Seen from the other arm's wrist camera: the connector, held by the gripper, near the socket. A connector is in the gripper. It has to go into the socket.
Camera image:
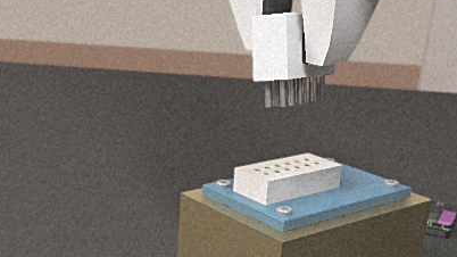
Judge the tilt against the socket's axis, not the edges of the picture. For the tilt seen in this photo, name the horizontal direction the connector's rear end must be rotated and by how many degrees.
Right, 7°
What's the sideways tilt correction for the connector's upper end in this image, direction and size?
Right, 7°
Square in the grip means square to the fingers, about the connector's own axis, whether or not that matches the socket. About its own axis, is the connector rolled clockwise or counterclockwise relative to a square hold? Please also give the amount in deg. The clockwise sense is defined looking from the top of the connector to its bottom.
17 degrees counterclockwise
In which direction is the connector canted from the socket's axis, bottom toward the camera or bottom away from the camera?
Toward
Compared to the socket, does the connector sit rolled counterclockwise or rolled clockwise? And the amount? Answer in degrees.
17 degrees counterclockwise
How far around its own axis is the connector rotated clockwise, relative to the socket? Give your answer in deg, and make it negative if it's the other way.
-17
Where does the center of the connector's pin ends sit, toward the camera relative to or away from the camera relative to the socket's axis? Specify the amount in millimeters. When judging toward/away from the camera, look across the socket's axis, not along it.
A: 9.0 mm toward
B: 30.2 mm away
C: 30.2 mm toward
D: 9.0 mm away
C
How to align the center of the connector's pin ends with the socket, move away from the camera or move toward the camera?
Away
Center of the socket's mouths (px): [289, 166]
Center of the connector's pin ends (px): [296, 103]
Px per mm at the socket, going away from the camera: 0.8
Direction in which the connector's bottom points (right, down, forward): [0.06, 0.97, 0.25]
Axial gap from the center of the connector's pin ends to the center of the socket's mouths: 29.7 mm
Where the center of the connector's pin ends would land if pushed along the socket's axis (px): [286, 193]
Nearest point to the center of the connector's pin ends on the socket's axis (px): [298, 84]
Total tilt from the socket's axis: 11 degrees
